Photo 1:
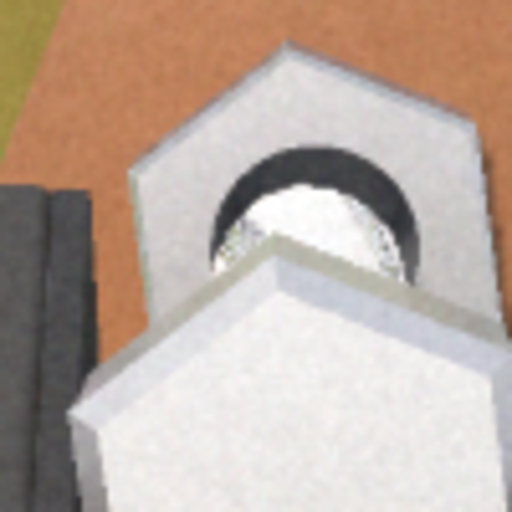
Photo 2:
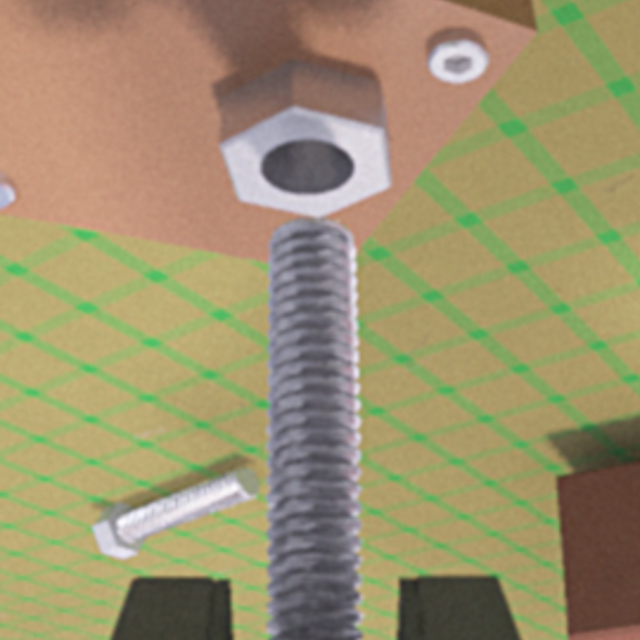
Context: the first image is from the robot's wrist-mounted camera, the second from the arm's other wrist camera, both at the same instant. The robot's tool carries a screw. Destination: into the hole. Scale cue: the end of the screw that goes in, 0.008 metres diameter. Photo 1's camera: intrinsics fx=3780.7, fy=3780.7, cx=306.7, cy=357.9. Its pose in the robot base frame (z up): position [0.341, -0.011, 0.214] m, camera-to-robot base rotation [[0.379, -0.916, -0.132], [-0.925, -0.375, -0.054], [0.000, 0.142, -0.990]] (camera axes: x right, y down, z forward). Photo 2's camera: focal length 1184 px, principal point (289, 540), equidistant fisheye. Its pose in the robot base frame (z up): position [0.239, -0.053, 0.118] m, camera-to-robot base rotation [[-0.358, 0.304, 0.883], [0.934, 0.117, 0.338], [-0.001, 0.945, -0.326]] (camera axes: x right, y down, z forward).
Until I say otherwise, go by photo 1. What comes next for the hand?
It's lined up and straight, so guide it straight in.
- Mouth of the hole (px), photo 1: (315, 249)
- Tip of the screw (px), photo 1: (308, 278)
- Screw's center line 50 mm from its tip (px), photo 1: (308, 489)
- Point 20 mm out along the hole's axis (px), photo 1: (316, 308)
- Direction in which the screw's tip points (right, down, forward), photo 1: [0.00, -0.14, 0.99]
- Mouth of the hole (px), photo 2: (307, 168)
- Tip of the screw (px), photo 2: (311, 238)
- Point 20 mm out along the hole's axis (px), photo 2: (309, 350)
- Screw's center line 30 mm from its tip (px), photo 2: (314, 547)
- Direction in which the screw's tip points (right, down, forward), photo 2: [0.00, -0.95, 0.33]
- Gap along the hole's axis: 8 mm
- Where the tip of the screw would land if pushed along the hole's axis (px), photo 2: (310, 166)
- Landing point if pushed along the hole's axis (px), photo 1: (308, 255)

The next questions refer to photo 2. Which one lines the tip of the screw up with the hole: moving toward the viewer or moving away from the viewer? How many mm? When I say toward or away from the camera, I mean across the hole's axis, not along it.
0 mm
